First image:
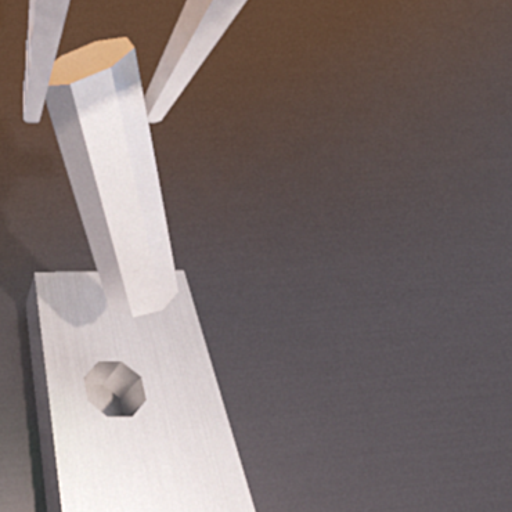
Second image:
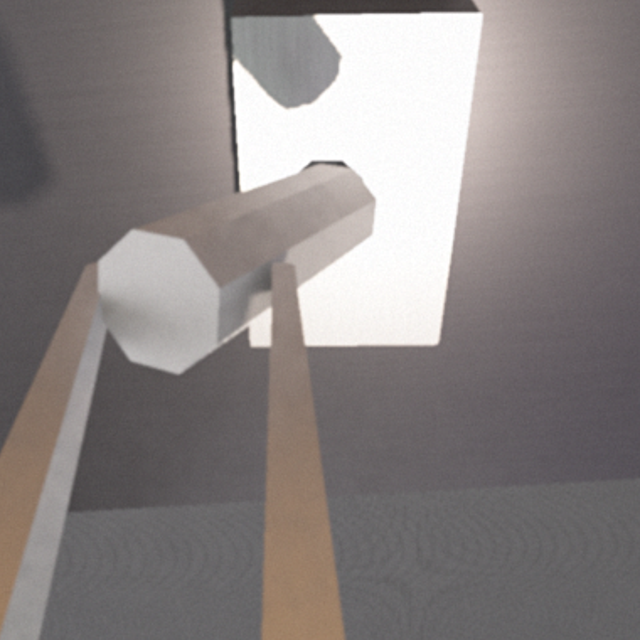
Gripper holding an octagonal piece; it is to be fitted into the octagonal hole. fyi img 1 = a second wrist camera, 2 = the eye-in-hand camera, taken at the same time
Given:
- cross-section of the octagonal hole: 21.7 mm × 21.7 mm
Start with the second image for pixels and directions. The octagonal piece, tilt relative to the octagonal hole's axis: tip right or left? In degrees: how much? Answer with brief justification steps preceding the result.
Tip at (333, 210)
50 mm back along its center line: (232, 262)
If it were straight, that would be at (346, 359)
The difference has a component of 104.2 px left
At about 5.64 px/mm, that's 104.2 / 5.64 = 18.5 mm
Its tail end leans asin(18.5 / 50) = 22° that way, so its tip points right
=> right, 22°
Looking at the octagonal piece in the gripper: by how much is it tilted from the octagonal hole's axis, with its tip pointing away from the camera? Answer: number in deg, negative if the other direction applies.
23
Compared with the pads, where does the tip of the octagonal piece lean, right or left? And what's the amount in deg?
right, 24°
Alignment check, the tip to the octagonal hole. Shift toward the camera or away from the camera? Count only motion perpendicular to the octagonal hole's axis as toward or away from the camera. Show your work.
The second image: tip at (333, 210), octagonal hole at (326, 192)
The first image: tip at (140, 291), octagonal hole at (114, 388)
Let g be the gap along the axis, d the offset away from the second image's camera, and s the offset to the right in the second image
s ≈ 1.5 mm
In the second image it looks 4.3 mm out along the axis: 0.51 g + 0.86 d - 0.01 s = 4.3
In the first image it looks 28.9 mm out along the axis: 0.45 g - 0.57 d + 0.69 s = 28.9
Solving: g = 39.0 mm, d = -18.1 mm
=> away
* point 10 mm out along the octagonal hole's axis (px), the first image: (123, 378)
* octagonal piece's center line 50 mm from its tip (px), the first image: (106, 152)
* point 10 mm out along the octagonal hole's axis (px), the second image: (327, 210)
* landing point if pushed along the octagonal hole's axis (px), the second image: (326, 134)
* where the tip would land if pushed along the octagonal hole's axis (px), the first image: (105, 342)
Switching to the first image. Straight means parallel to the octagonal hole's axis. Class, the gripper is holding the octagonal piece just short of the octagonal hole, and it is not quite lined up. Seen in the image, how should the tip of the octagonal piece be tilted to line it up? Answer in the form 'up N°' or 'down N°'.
up 19°
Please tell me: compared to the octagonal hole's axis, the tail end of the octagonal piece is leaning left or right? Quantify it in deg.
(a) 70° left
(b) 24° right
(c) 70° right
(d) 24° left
d
